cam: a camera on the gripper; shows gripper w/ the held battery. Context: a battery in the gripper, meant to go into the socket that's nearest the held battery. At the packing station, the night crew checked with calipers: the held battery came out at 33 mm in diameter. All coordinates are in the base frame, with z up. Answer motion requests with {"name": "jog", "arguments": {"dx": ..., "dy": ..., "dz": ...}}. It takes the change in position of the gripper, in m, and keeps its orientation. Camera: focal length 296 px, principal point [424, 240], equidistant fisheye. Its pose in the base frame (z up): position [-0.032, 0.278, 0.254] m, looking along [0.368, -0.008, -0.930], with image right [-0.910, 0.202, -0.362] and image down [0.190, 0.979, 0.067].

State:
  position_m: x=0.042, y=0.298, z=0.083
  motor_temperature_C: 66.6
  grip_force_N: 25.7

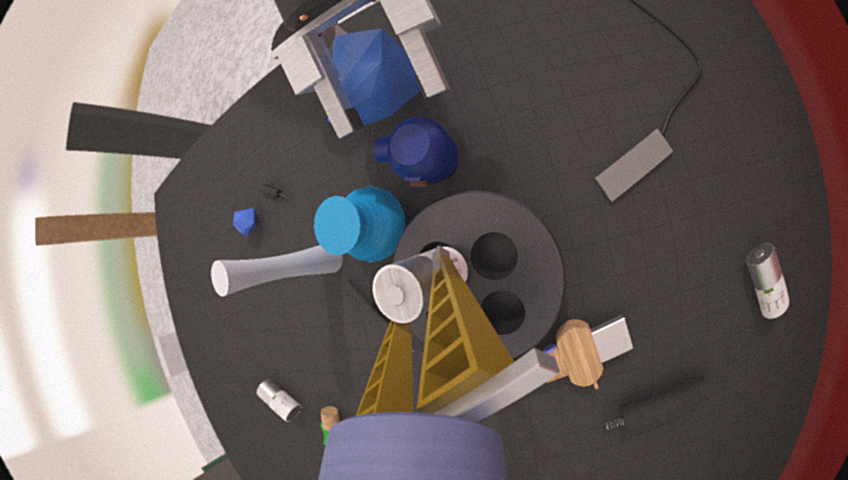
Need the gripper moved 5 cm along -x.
{"name": "jog", "arguments": {"dx": -0.050, "dy": 0.000, "dz": 0.000}}

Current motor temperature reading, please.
66.6 C

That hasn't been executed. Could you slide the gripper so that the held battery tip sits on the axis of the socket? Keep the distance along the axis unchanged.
{"name": "jog", "arguments": {"dx": 0.008, "dy": -0.004, "dz": 0.000}}
